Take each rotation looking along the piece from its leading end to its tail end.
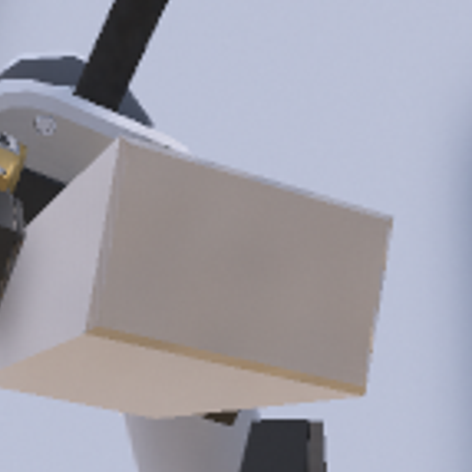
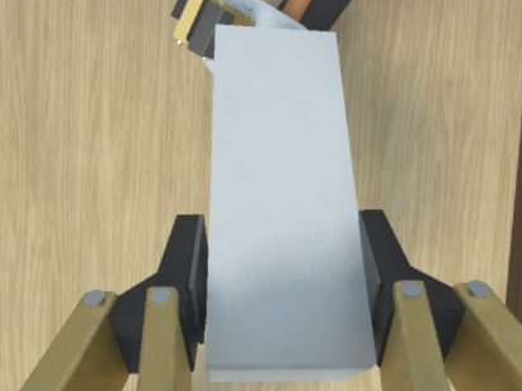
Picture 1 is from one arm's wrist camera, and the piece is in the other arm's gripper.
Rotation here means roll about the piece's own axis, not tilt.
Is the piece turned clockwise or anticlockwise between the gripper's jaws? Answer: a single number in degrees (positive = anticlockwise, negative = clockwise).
+7
